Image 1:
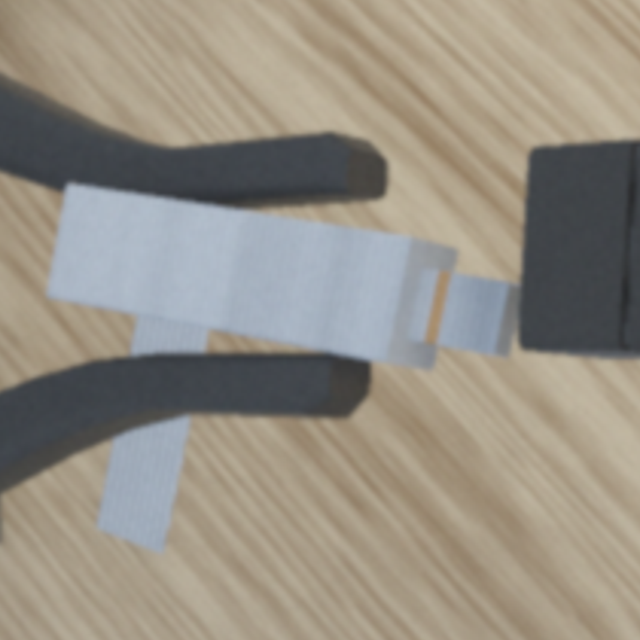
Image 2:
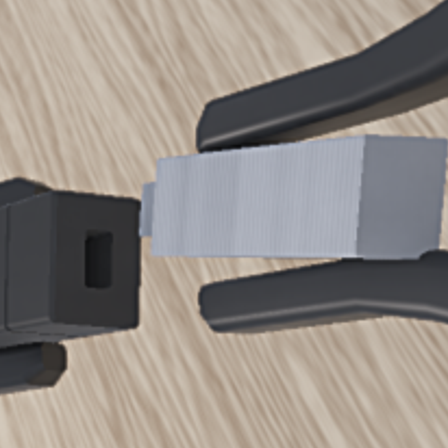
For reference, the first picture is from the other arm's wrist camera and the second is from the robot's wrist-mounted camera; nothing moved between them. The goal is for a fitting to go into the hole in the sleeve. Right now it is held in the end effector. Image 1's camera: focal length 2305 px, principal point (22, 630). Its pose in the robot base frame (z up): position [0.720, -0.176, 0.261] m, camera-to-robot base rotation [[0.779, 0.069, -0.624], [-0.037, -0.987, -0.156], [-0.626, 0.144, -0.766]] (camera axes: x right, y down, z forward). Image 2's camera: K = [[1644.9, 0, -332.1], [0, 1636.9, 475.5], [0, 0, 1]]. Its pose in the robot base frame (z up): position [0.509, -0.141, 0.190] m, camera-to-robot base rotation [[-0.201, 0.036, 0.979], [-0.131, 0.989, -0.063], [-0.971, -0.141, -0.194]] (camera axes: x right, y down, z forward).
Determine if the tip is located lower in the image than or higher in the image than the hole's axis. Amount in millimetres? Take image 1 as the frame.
Lower, 4.2 mm

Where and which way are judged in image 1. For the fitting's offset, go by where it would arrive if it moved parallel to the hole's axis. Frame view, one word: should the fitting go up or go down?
up

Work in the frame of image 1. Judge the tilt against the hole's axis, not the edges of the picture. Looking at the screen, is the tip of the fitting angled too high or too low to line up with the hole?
Too low

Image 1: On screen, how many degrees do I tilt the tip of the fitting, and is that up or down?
9°, up

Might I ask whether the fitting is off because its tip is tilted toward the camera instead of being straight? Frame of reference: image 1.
No

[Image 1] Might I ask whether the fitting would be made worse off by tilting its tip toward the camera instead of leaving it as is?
No

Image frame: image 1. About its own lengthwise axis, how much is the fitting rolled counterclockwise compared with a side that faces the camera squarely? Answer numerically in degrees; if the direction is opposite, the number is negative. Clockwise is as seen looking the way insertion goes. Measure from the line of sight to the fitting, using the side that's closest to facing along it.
1

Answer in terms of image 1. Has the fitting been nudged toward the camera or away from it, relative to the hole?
Away from it

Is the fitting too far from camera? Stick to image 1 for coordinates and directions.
Yes

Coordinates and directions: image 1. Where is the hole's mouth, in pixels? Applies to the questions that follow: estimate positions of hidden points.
(564, 255)

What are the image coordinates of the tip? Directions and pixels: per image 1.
(509, 320)

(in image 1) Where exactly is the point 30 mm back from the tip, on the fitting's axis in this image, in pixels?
(153, 258)

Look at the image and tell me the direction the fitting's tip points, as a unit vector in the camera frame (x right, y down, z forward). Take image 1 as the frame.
[0.76, 0.24, -0.61]

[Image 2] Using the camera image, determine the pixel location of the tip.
(152, 210)

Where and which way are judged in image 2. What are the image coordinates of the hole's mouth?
(98, 259)

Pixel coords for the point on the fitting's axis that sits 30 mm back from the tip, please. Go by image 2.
(345, 200)

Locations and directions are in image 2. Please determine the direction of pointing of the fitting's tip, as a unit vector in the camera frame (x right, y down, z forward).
[-0.20, -0.13, 0.97]

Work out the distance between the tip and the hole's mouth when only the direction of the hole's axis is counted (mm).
5.4 mm

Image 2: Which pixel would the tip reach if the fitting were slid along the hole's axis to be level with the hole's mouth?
(117, 219)

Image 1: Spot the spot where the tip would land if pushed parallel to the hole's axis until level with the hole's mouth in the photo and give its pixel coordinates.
(578, 319)
